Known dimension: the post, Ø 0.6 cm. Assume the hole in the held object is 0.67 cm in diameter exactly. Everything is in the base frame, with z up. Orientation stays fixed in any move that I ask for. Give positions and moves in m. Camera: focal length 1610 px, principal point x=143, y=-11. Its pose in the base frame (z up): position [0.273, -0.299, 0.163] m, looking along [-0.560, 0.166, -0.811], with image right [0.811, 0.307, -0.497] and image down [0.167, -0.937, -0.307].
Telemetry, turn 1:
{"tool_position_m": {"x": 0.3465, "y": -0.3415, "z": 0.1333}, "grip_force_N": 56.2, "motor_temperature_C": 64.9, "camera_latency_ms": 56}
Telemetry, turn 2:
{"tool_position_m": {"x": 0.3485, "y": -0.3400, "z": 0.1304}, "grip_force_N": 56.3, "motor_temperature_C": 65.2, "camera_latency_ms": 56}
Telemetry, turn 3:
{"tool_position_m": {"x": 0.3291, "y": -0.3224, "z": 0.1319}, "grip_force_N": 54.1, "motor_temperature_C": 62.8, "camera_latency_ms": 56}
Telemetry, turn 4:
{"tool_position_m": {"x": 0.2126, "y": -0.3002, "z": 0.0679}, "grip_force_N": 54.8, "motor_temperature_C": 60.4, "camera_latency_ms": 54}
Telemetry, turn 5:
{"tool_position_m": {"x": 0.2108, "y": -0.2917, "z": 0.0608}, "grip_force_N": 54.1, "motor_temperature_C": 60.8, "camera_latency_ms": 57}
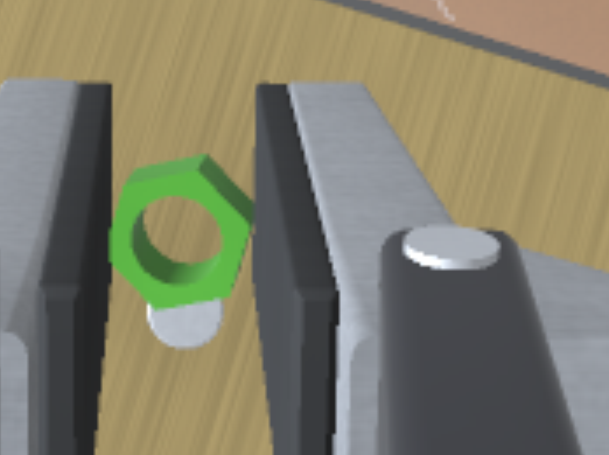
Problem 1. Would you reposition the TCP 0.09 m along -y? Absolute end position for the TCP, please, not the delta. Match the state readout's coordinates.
{"x": 0.2108, "y": -0.3817, "z": 0.0608}

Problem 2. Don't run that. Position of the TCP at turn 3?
{"x": 0.3291, "y": -0.3224, "z": 0.1319}

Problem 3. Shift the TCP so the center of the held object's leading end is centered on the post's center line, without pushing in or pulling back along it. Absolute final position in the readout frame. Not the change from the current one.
{"x": 0.2124, "y": -0.2980, "z": 0.0598}
